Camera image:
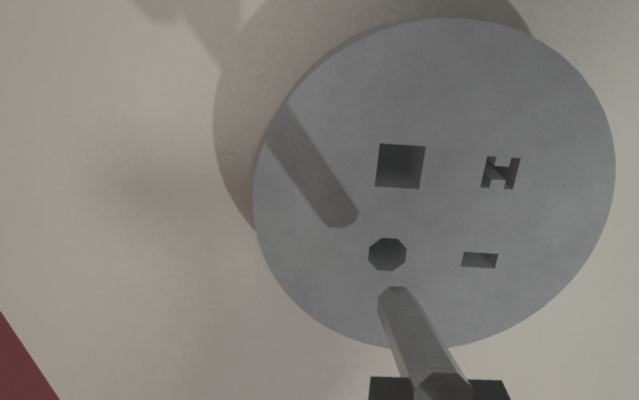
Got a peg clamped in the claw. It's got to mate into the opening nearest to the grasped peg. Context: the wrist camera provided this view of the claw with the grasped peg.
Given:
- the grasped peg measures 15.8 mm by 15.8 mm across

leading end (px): (396, 304)
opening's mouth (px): (387, 254)
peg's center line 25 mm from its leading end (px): (408, 329)
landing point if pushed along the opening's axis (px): (386, 262)
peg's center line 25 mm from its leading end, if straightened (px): (406, 346)
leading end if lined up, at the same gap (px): (397, 295)
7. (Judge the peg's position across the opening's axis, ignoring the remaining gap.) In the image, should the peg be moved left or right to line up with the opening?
Right
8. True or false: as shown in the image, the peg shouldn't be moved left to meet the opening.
True
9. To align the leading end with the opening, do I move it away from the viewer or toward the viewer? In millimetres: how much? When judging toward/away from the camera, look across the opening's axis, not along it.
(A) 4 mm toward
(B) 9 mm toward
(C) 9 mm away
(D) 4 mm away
A
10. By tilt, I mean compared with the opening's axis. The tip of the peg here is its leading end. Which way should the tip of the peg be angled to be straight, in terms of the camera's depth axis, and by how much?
Toward the camera, 15°
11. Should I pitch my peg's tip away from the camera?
No.
